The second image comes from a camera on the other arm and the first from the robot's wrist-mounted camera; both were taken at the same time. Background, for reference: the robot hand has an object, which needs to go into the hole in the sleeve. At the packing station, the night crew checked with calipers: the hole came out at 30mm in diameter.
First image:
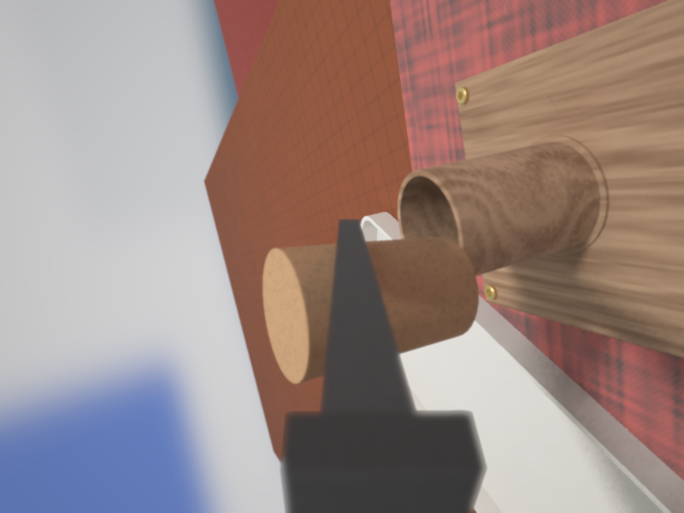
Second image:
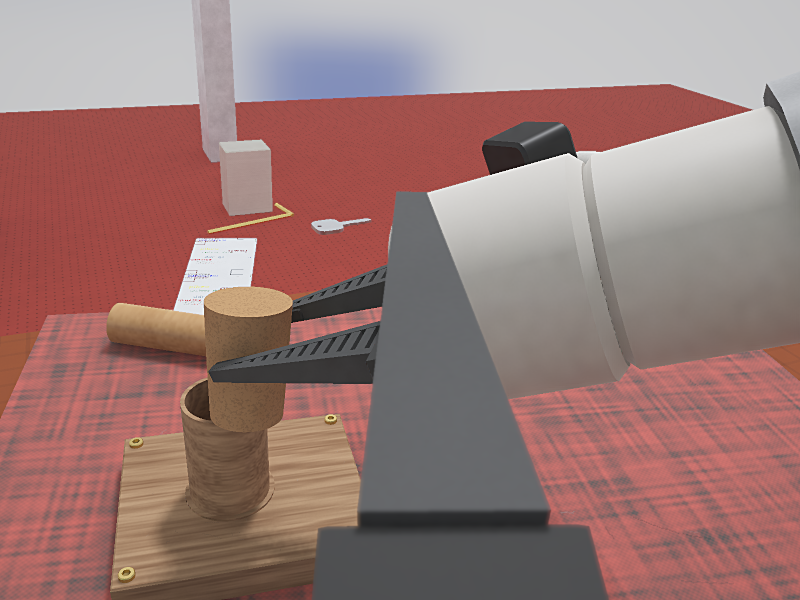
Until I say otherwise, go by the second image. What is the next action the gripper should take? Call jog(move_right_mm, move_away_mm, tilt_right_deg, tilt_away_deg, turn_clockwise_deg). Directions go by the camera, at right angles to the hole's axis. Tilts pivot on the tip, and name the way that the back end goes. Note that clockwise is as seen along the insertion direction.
jog(-8.4, 14.9, -4, -8, 0)
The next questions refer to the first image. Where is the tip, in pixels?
[444, 286]
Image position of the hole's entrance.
[426, 228]
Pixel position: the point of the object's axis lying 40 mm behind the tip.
[306, 311]
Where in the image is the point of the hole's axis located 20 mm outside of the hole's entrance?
[363, 245]
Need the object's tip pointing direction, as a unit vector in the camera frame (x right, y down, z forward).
[0.90, -0.12, 0.42]
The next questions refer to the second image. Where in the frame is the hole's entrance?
[223, 397]
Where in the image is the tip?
[247, 413]
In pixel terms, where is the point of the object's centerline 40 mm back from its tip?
[248, 316]
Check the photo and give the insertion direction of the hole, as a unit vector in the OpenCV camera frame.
[-0.05, 0.88, 0.47]
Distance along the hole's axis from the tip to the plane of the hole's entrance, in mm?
2.1 mm
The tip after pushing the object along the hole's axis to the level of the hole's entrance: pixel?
[247, 418]
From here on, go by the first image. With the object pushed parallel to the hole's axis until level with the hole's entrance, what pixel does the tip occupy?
[451, 284]
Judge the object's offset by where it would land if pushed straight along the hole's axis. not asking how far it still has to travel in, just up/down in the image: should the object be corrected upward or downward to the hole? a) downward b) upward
b
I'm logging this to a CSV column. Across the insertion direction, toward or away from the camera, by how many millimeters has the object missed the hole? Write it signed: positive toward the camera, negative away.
4.1
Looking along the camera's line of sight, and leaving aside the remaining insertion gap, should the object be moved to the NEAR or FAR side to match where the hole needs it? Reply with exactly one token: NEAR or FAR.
FAR
